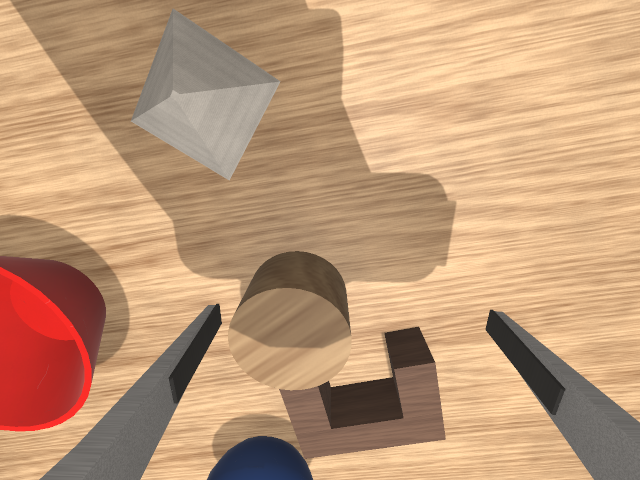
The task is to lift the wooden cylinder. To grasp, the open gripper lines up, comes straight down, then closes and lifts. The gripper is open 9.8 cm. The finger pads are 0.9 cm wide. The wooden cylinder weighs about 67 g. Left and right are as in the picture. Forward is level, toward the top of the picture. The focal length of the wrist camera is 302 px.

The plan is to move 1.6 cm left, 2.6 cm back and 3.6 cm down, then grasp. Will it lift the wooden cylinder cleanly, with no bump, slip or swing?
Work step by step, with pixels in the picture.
Open fingertips: [219, 315] and [411, 320]
Their height above the table: 2.8 cm
Way in: clear.
The fingers overlap it by 1.5 cm from their tips.
Width at the pads: 5.7 cm
Once gripped, the pads press on it head-on.
Weight: about 67 g
Center of mass: [294, 316], 0.4 cm horizontally from the middle of where it's gripped
The pads can hold that.
Answer: Yes.
